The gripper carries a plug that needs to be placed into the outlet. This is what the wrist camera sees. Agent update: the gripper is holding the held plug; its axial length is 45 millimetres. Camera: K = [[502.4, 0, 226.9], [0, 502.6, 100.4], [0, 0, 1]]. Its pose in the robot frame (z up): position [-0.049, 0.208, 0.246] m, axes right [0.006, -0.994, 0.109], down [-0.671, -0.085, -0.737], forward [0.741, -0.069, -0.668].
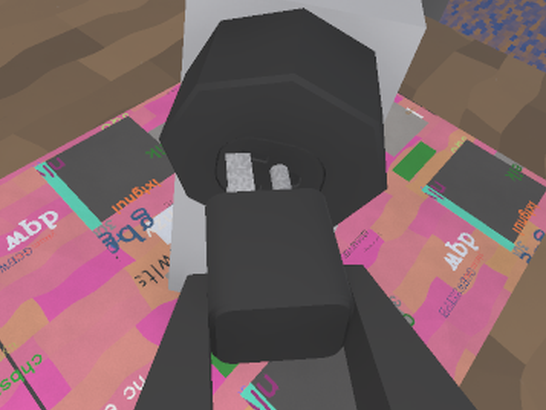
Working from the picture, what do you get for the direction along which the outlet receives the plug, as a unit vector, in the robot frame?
[0.98, -0.18, 0.00]
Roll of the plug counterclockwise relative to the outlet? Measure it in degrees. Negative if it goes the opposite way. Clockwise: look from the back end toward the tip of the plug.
8
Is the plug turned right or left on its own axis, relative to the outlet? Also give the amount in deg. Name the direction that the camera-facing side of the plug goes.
Left, 8 deg
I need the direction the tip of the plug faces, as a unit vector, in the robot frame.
[0.99, 0.05, -0.09]
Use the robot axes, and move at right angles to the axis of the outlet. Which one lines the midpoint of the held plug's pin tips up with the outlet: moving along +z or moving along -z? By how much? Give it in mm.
-z, 4 mm
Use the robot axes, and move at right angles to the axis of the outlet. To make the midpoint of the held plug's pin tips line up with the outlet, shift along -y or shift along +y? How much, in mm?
-y, 4 mm
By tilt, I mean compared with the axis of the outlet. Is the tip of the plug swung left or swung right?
It's swung left.
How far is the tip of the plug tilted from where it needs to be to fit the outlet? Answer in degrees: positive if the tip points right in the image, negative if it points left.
-14°
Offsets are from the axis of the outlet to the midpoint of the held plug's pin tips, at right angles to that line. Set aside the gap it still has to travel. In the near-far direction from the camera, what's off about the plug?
It's too near the camera.
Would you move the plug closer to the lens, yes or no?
No
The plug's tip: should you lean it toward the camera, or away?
toward
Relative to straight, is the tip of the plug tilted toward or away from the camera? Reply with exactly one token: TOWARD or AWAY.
AWAY
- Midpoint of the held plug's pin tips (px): [256, 170]
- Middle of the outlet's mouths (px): [268, 175]
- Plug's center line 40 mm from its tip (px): [277, 310]
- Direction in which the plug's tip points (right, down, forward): [-0.06, -0.61, 0.79]
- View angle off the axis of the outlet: 49 deg
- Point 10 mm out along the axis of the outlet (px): [263, 204]
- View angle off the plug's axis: 46 deg
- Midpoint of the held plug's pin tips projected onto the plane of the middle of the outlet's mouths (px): [258, 163]
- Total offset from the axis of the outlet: 5 mm
